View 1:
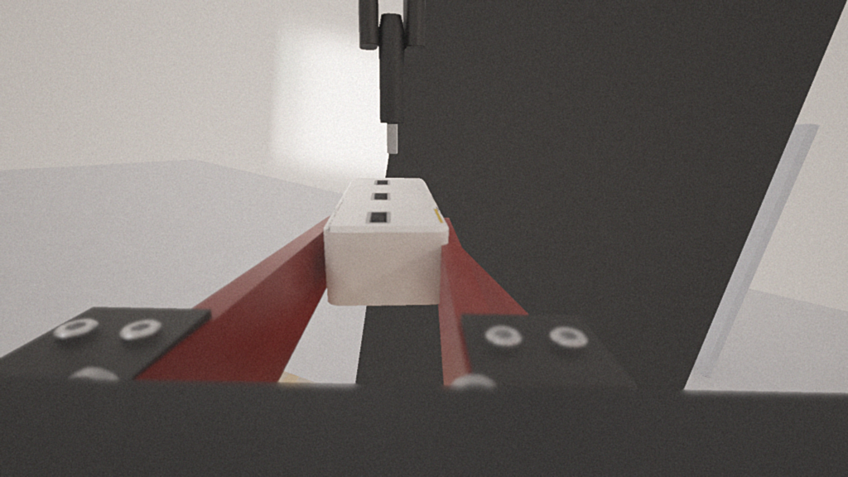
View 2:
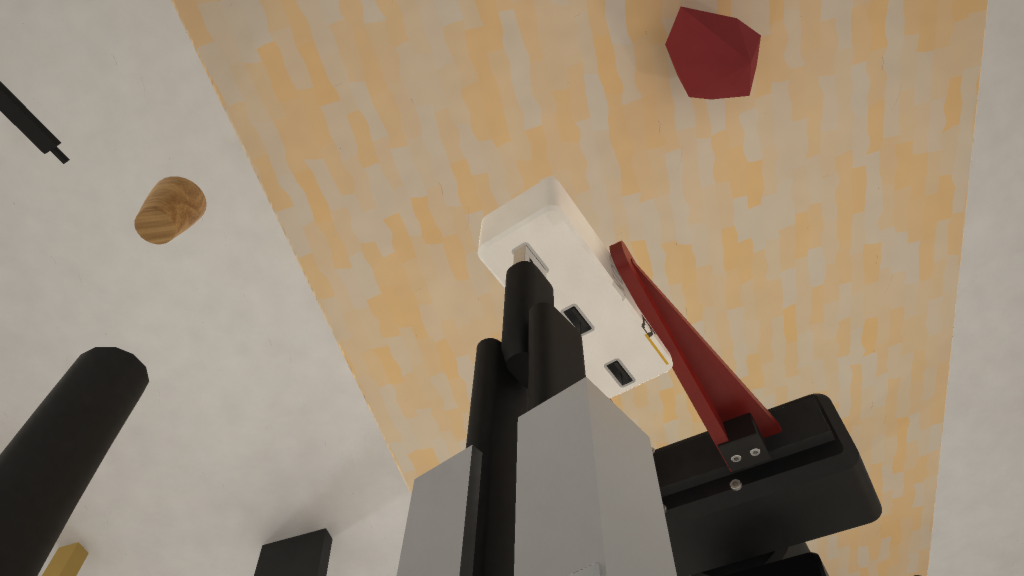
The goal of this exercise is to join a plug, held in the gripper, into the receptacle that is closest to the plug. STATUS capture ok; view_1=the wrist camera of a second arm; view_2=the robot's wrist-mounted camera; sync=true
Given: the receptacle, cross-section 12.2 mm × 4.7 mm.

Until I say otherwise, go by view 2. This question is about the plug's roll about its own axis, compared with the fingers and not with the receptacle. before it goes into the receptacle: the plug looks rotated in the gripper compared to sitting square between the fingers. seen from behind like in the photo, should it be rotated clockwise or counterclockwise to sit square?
counterclockwise
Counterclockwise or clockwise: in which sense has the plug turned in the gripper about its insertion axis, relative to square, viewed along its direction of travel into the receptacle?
Clockwise
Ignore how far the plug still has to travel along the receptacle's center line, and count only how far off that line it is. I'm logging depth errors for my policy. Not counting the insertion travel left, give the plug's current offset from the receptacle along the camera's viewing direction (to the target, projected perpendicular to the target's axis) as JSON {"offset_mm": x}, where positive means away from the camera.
{"offset_mm": -7.4}
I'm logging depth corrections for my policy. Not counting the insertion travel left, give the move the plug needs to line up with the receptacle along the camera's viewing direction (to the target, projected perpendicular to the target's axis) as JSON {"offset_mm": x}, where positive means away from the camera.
{"offset_mm": 7.4}
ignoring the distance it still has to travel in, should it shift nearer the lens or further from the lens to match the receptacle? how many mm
further from the lens, 7.4 mm
